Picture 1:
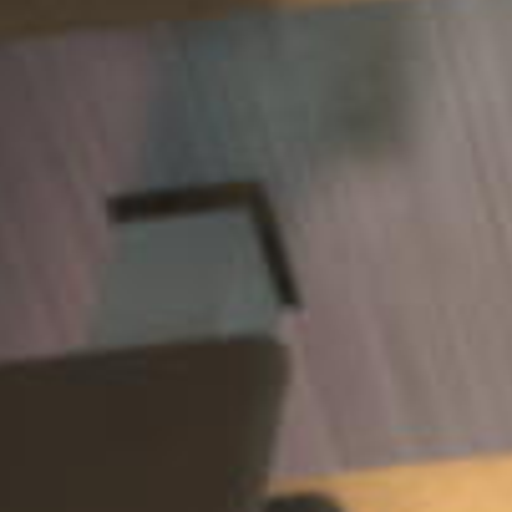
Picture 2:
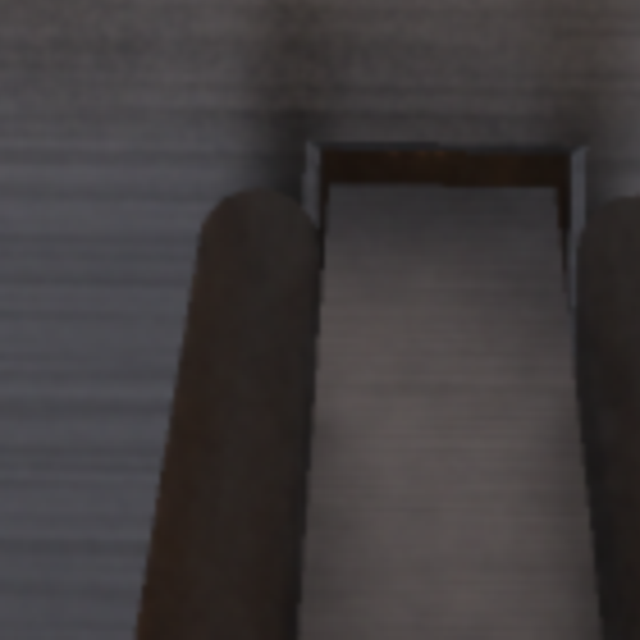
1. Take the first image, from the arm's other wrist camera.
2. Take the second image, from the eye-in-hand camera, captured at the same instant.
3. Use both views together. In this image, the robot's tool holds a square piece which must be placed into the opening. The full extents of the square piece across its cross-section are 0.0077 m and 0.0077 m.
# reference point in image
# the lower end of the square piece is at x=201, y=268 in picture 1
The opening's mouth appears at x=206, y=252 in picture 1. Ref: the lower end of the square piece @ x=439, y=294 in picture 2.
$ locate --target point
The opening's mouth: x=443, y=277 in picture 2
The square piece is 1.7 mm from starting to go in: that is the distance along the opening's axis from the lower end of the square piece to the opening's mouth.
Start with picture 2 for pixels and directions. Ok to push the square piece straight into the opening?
Yes. It's lined up and straight, so push it straight in.
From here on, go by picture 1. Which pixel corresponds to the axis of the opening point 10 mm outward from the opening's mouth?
x=179, y=360
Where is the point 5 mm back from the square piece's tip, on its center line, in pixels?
x=187, y=321
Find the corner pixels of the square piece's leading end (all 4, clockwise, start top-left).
x=118, y=223, x=247, y=208, x=282, y=312, x=156, y=326
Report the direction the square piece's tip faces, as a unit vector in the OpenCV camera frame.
[0.00, -0.68, 0.73]
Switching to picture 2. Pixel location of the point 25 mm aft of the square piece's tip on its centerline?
x=444, y=600
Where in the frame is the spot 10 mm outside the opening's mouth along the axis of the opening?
x=445, y=383
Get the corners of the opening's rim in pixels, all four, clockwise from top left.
x=318, y=153, x=572, y=158, x=566, y=400, x=314, y=395
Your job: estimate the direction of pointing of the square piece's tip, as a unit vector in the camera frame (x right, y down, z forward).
[0.00, -0.16, 0.99]
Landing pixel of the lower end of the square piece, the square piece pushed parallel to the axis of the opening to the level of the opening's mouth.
x=439, y=277
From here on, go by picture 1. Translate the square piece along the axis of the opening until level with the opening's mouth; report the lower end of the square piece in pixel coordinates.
x=205, y=251
